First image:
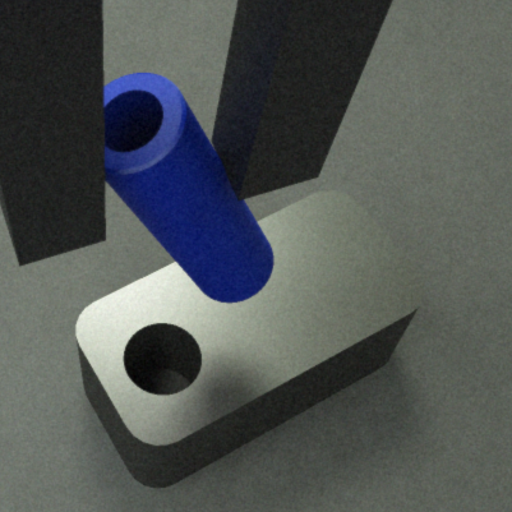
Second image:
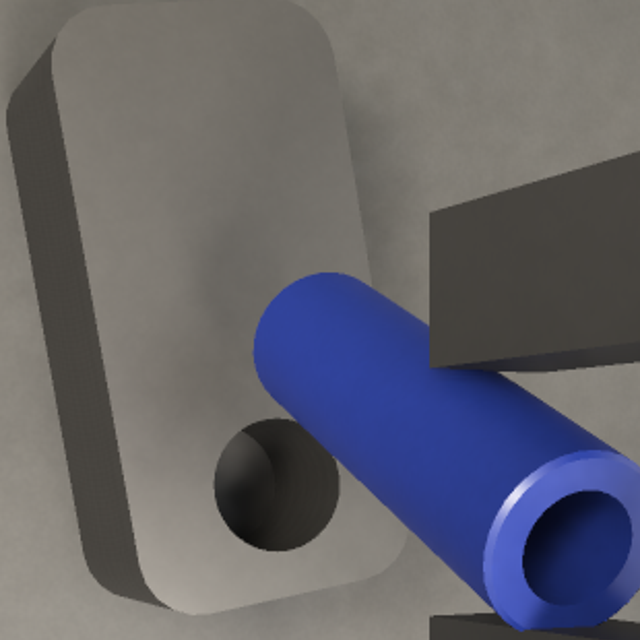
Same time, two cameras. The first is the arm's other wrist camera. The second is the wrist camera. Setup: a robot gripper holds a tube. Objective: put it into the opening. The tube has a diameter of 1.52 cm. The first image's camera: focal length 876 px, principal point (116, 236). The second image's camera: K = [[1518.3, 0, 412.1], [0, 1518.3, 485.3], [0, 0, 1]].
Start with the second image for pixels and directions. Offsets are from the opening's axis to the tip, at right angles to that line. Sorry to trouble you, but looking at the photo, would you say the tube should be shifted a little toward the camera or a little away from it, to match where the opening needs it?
away
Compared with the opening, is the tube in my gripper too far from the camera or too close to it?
It's too close to the camera.
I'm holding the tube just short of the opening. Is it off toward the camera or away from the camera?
It's off toward the camera.
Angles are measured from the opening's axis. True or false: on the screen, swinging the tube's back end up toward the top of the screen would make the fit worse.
False
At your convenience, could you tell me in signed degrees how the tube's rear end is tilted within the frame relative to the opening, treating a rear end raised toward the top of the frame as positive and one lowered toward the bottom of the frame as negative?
-21°
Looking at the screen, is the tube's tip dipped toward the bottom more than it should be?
No
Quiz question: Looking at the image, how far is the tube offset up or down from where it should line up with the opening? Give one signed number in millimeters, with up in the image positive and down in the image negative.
+15 mm
